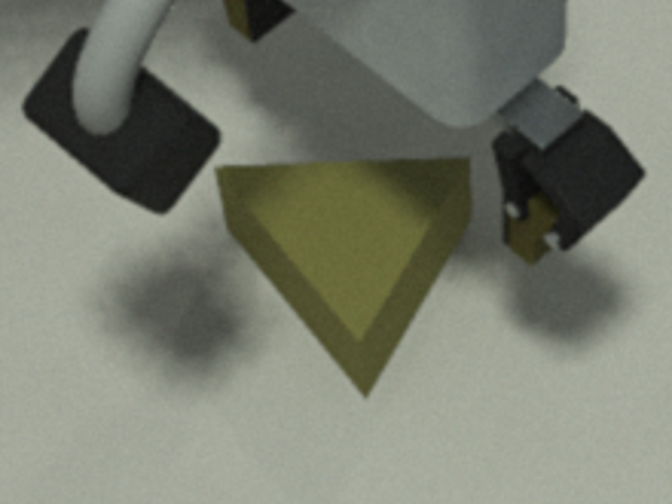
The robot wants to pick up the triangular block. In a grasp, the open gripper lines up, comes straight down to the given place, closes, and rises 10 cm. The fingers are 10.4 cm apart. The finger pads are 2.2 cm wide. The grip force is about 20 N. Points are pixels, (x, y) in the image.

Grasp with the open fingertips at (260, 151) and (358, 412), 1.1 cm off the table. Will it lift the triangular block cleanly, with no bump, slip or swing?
Yes
